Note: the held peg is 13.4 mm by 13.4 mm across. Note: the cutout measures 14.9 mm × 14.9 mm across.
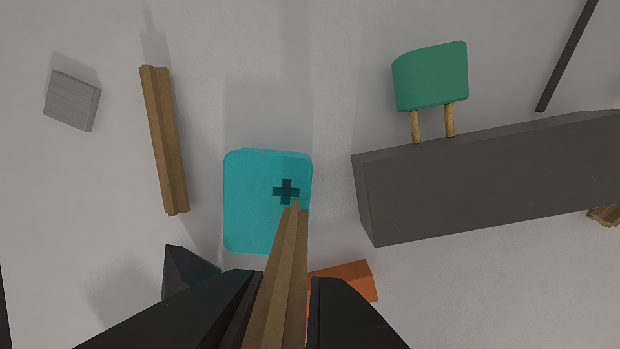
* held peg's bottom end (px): (296, 211)
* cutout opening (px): (285, 192)
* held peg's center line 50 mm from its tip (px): (286, 270)
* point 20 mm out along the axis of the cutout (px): (281, 204)
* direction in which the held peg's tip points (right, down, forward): [0.00, -0.22, 0.97]
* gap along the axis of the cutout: 0.003 m
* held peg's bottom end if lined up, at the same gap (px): (285, 194)
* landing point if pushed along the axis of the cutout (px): (296, 209)
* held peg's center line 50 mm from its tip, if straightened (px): (289, 267)
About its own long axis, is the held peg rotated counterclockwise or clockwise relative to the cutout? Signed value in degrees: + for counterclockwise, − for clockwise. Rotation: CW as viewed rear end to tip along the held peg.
1
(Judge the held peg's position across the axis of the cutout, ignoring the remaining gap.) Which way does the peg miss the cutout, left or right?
right
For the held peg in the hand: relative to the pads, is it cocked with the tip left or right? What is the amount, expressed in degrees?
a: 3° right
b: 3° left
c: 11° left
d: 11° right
b
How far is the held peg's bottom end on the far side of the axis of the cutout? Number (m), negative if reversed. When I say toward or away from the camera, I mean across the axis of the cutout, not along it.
0.009
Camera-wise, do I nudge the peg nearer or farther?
nearer
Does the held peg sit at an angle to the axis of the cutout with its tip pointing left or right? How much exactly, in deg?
right, 1°
